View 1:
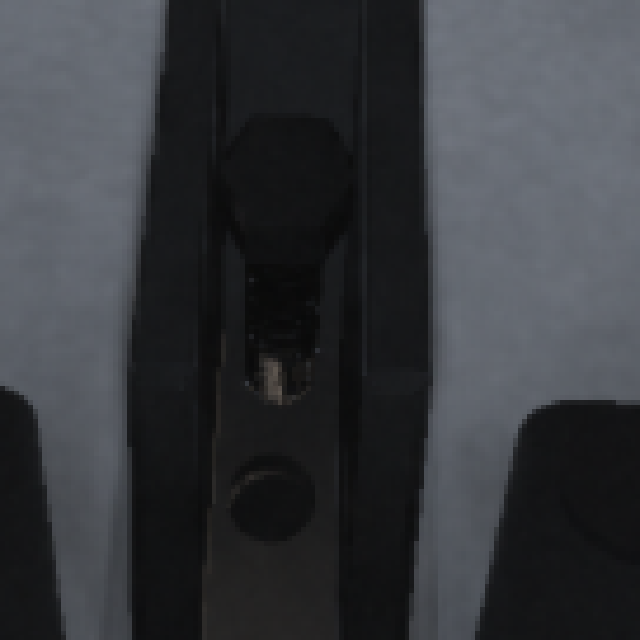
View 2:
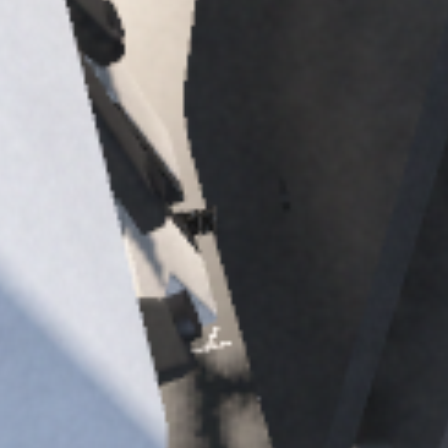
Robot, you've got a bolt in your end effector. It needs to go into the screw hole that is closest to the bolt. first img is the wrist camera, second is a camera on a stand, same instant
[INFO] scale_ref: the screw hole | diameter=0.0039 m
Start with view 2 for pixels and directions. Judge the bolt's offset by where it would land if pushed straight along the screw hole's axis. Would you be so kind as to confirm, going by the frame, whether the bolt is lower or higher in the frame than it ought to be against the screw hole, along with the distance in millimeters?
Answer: Lower, 1.5 mm
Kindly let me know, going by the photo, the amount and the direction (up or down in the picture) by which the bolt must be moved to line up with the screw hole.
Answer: Up, 1.5 mm
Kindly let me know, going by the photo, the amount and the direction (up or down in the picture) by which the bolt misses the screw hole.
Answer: Down, 1.5 mm
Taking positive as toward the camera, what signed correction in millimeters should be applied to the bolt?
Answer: +2.9 mm
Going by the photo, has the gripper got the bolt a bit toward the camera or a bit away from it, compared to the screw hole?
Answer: A bit away from the camera, 2.9 mm.
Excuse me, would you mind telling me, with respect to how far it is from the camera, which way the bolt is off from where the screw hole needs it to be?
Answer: Too far from the camera
